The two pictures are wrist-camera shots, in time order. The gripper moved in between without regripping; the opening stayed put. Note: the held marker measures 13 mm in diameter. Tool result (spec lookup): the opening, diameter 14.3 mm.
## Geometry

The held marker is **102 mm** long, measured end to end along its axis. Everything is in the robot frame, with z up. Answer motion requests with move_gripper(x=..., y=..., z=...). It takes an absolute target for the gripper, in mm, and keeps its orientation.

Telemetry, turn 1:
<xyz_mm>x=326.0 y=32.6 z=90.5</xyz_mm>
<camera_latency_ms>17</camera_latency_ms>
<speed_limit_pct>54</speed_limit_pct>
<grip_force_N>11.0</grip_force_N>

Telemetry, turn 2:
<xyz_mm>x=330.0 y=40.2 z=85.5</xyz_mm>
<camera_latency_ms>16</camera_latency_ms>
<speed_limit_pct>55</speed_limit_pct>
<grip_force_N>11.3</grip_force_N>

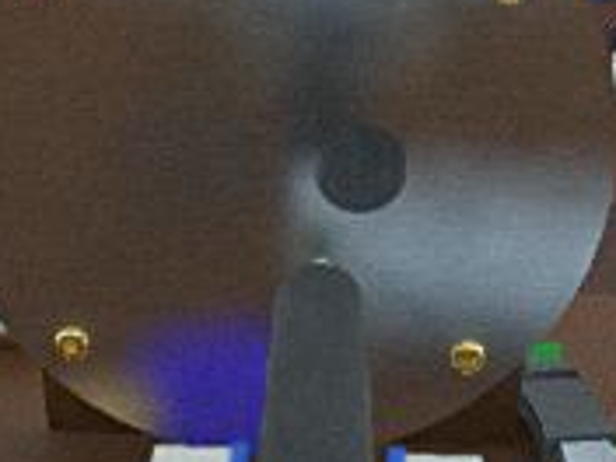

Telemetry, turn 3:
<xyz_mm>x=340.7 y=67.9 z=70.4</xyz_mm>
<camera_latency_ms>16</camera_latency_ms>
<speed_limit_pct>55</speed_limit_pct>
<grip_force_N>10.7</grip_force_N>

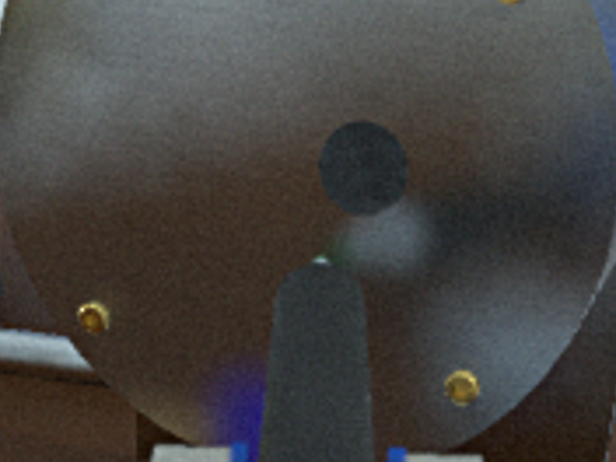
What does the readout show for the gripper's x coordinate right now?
340.7
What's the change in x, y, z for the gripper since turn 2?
x=10.7 y=27.7 z=-15.1
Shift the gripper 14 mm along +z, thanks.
move_gripper(x=340.7, y=67.9, z=84.4)
